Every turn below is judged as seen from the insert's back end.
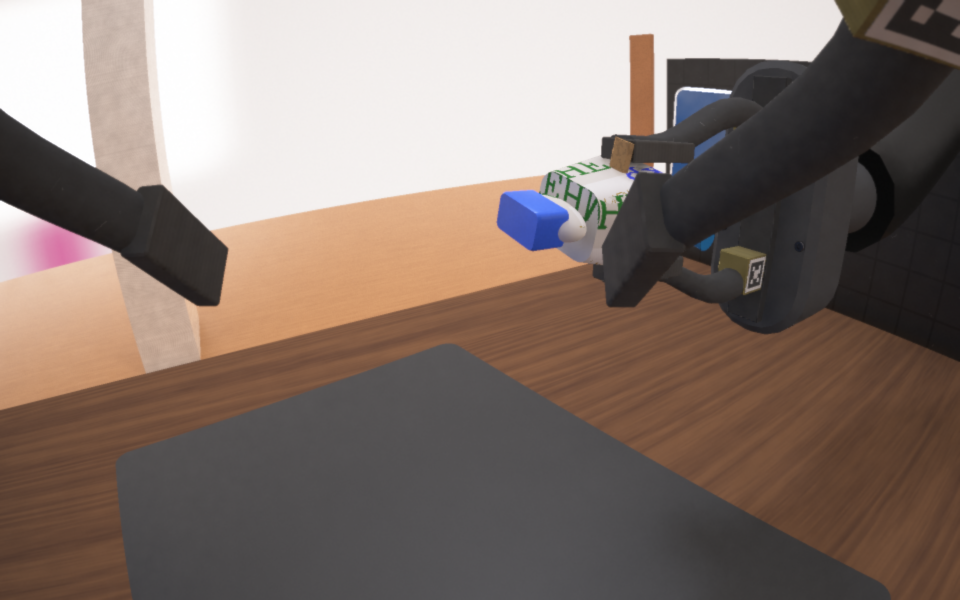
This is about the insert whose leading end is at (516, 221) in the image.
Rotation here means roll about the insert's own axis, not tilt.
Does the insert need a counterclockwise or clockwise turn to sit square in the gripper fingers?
Clockwise
